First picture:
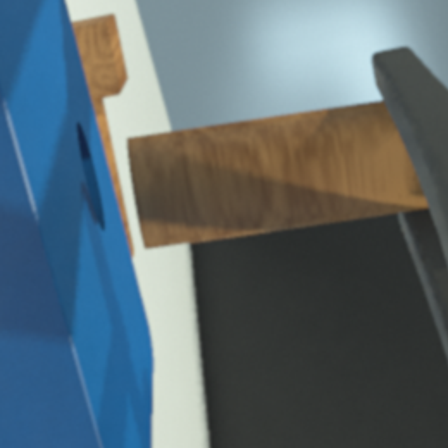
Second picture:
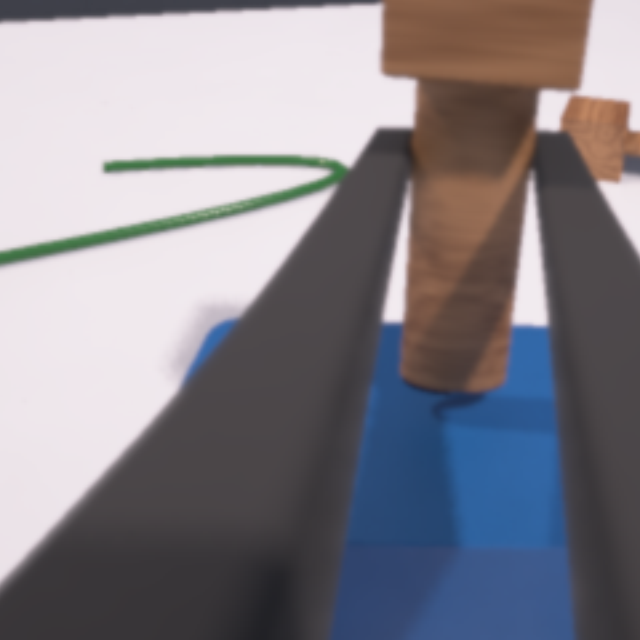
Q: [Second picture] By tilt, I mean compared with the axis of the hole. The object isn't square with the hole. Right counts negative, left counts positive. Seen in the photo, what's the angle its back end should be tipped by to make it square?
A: 4°
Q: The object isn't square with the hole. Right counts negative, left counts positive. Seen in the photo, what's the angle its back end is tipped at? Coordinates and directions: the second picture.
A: -4°
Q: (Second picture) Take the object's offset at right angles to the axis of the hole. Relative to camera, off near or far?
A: Near
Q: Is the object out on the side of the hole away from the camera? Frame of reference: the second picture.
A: No
